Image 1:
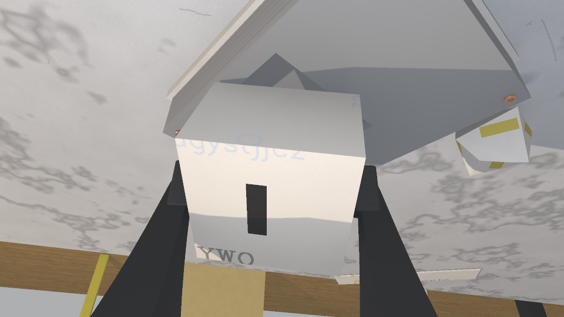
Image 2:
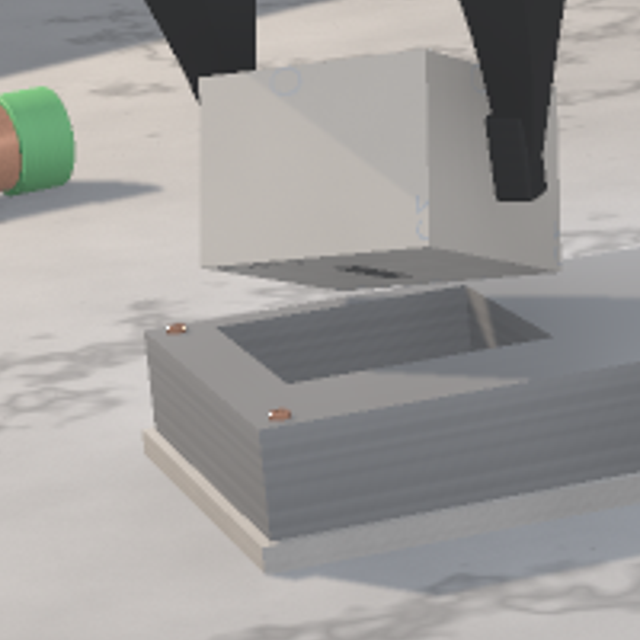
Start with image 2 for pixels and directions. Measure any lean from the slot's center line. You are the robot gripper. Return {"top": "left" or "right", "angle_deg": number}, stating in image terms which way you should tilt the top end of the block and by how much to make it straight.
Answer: {"top": "left", "angle_deg": 5}

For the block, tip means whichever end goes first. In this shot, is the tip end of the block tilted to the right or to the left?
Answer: It's tilted to the left.

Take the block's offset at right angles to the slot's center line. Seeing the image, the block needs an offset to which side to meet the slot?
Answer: The left

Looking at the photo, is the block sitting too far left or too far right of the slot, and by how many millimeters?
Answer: Too far right, 1.8 mm

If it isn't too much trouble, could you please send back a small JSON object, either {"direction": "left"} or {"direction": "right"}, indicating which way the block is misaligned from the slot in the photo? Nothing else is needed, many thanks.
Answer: {"direction": "right"}

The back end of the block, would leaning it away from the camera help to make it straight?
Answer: No

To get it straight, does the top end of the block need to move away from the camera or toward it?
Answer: Toward
